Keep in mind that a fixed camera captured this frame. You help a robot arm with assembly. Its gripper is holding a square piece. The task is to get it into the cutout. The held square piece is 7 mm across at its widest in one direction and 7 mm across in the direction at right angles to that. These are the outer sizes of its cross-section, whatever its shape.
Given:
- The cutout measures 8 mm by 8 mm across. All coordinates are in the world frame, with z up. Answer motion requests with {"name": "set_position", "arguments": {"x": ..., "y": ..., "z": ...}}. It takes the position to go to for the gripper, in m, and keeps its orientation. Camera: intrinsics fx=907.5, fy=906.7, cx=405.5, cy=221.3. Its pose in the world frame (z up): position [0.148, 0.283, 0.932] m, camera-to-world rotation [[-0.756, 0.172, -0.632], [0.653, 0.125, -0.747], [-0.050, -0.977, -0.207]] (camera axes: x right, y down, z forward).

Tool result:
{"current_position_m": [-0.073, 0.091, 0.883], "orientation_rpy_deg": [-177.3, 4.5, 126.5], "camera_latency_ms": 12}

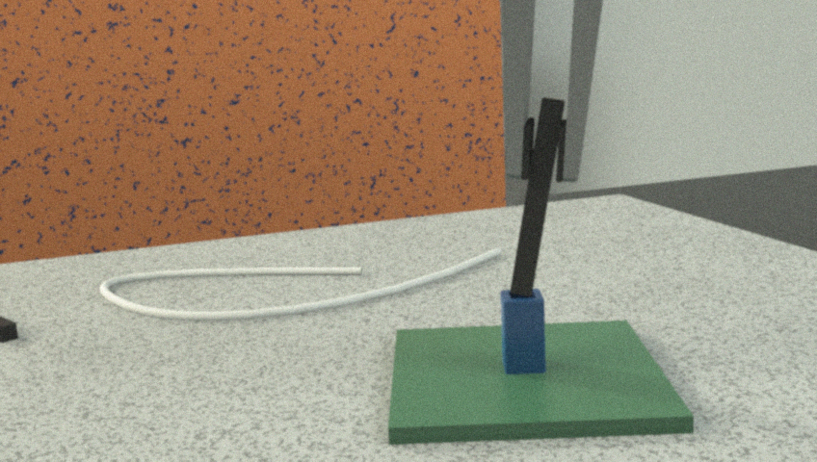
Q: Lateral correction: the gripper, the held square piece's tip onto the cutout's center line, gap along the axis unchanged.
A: {"name": "set_position", "arguments": {"x": -0.074, "y": 0.091, "z": 0.883}}
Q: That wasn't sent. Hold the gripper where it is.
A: {"name": "set_position", "arguments": {"x": -0.073, "y": 0.091, "z": 0.883}}
